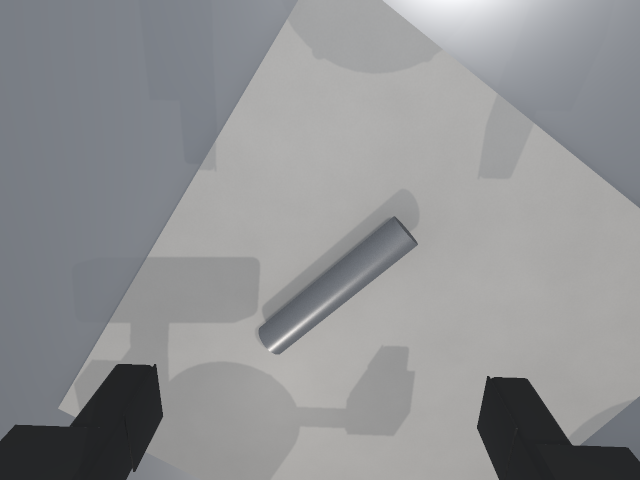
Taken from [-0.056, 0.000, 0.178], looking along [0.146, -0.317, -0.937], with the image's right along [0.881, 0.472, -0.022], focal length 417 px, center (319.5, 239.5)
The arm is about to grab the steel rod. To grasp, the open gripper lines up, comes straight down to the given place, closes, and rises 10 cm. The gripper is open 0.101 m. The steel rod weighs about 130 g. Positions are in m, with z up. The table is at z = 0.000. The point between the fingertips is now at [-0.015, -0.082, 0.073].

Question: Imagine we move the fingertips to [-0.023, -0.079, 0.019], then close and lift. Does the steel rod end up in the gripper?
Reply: No
